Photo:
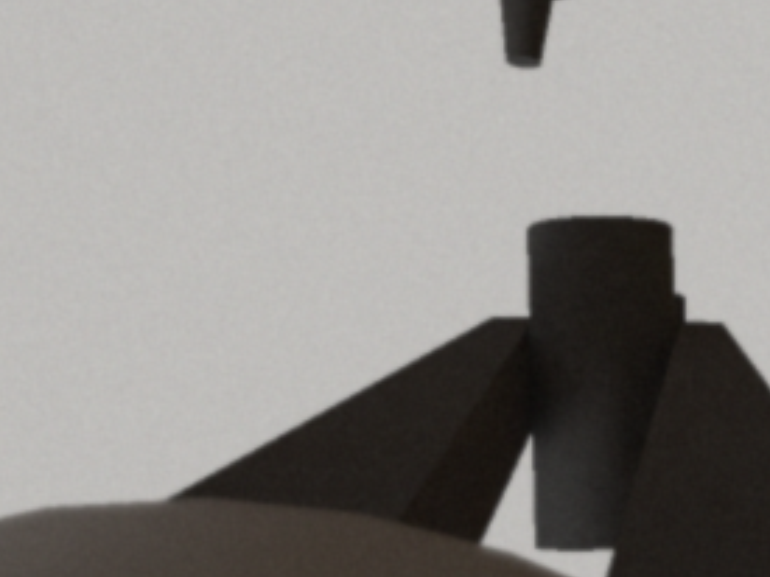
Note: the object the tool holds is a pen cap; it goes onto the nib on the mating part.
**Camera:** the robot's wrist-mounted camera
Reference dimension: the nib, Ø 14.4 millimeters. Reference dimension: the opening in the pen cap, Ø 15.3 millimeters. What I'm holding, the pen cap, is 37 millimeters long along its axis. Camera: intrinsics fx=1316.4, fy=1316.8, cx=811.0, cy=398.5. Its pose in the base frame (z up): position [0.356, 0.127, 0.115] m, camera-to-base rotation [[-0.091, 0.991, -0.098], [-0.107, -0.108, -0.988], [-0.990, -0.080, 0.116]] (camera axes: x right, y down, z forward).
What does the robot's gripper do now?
Tilt the pen cap's tail end 4 degrees to the left and 4 degrees nearer to the camera, pivoting on its leading end. Move the pen cap 10.0 mm to the left and 5.5 mm further from the camera. Then push it straight on.
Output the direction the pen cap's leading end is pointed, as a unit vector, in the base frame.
[-0.99, 0.09, 0.11]
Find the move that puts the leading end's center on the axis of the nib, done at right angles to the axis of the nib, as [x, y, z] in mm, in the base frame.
[0.8, -2.2, 11.2]
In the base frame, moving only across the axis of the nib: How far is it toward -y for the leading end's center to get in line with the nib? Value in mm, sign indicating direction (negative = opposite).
2.2
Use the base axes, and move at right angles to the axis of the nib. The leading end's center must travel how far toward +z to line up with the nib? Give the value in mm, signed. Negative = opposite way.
11.2
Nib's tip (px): (523,62)
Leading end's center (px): (600,226)
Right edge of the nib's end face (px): (541,64)
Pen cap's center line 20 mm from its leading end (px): (605,395)
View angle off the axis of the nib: 70 degrees
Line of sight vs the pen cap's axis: 81 degrees
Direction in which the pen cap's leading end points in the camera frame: [-0.03, -1.00, 0.02]
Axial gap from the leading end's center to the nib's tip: 21.1 mm
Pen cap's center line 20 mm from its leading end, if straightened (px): (593,394)
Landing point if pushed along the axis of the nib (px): (607,54)
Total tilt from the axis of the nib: 6 degrees
